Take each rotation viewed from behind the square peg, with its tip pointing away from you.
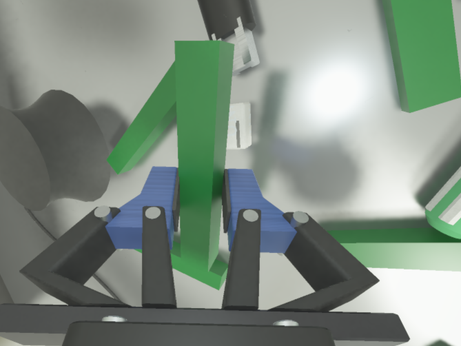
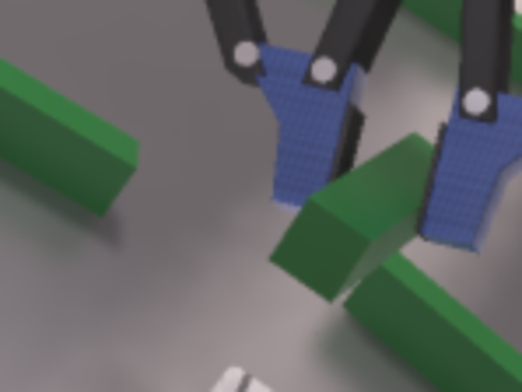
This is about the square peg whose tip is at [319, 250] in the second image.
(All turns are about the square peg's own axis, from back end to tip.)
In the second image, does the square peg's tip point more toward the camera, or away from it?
Toward

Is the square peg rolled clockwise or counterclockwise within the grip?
Counterclockwise

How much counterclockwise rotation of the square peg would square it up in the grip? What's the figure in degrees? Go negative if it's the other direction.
-23.2
